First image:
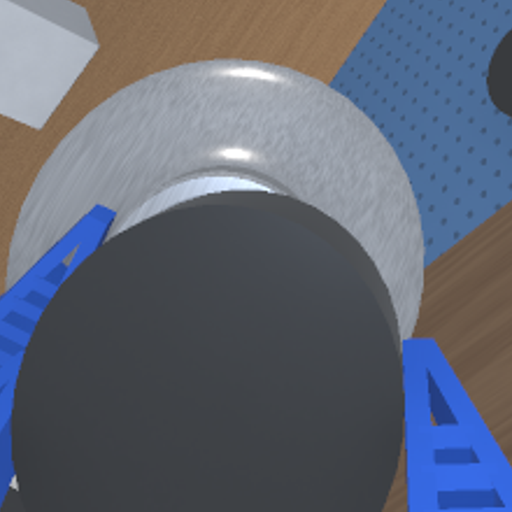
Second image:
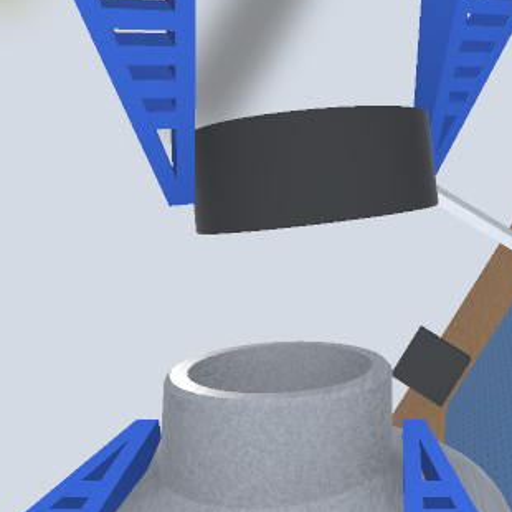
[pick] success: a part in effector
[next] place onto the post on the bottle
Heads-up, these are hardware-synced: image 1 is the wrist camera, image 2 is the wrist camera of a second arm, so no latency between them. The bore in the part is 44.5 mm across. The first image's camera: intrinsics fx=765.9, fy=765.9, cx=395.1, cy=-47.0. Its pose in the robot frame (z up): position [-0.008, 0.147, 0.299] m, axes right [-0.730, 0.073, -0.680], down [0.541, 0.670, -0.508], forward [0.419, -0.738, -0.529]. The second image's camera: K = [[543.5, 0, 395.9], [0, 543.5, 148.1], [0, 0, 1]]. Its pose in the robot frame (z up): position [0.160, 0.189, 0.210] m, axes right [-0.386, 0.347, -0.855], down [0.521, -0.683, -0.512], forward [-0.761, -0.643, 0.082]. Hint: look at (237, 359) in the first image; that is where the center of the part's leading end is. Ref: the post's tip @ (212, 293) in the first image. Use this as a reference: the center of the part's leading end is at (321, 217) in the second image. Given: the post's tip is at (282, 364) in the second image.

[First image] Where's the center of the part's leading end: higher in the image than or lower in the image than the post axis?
Lower

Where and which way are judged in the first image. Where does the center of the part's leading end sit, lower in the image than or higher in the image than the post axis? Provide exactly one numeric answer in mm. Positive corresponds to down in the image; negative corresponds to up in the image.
3.0

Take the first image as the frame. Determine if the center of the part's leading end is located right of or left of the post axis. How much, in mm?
Right, 6.4 mm

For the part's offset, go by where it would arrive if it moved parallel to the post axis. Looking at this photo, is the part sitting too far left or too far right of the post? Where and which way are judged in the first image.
It's sitting too far right.

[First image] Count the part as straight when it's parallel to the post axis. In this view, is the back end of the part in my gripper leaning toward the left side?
Yes

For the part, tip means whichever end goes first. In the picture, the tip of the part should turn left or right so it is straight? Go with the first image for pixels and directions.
left
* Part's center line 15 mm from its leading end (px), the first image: (215, 398)
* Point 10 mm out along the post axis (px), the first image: (206, 307)
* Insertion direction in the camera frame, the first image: [-0.14, 0.20, 0.97]
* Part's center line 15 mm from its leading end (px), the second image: (314, 144)
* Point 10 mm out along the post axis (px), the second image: (284, 312)
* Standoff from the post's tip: 28.8 mm
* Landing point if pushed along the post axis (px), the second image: (318, 364)
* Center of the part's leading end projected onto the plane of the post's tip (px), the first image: (246, 309)
